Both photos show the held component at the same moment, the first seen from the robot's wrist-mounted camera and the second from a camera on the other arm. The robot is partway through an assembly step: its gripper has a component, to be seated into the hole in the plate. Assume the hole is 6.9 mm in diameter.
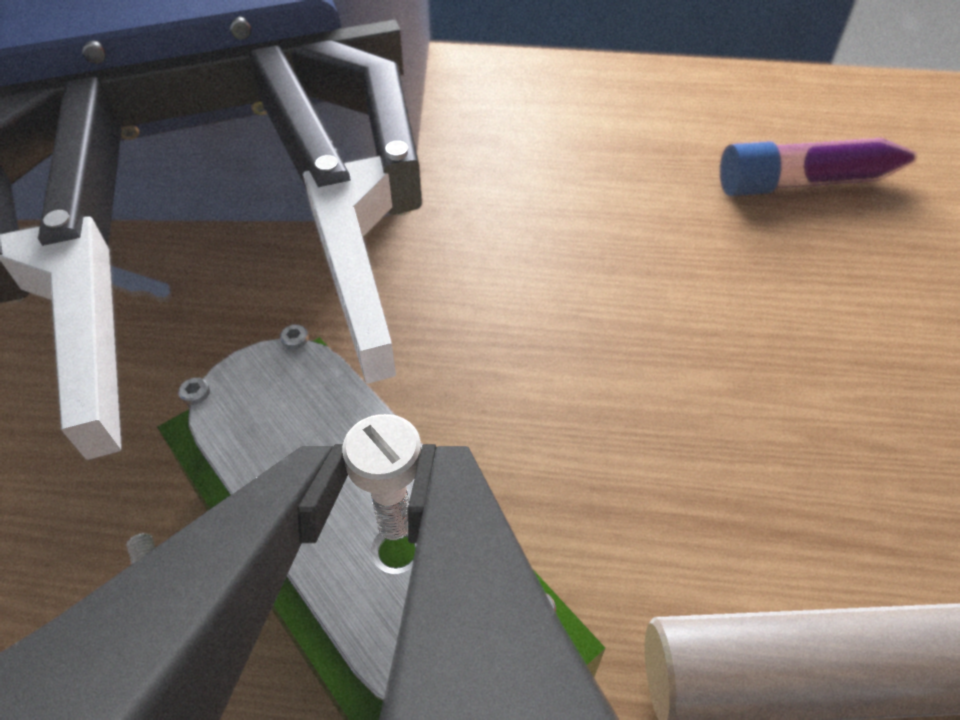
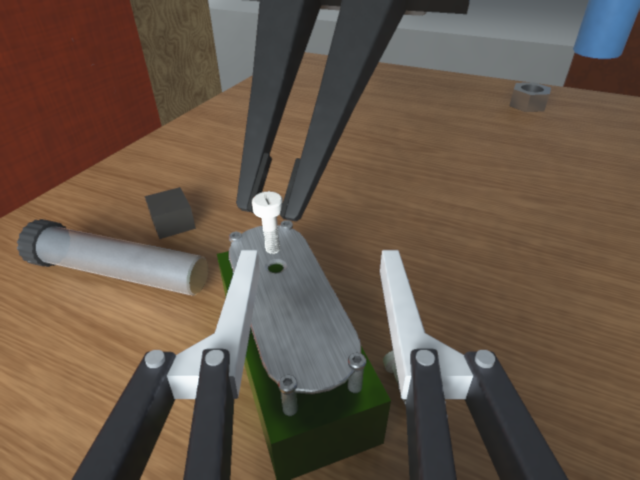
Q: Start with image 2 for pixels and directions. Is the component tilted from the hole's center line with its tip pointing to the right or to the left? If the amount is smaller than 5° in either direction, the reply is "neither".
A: neither
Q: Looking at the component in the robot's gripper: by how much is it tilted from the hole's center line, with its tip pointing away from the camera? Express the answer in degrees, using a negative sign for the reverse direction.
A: 0
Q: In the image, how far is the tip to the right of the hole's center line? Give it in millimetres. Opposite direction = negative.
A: -0.4
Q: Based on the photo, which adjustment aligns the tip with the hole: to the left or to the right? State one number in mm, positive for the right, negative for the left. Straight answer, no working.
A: 0.4
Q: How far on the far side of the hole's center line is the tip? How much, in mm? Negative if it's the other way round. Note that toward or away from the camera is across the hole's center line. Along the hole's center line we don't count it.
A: 0.2
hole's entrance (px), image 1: x=396, y=548
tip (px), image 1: x=394, y=524
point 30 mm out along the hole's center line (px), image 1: x=379, y=459
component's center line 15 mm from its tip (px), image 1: x=387, y=478
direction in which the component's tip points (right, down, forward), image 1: [-0.01, 0.65, 0.76]
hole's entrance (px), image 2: x=275, y=266
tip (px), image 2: x=273, y=249
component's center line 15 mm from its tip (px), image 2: x=269, y=219
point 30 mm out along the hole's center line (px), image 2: x=269, y=208
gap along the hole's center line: 9.3 mm
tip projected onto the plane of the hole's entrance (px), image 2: x=274, y=266
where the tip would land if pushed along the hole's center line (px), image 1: x=399, y=549
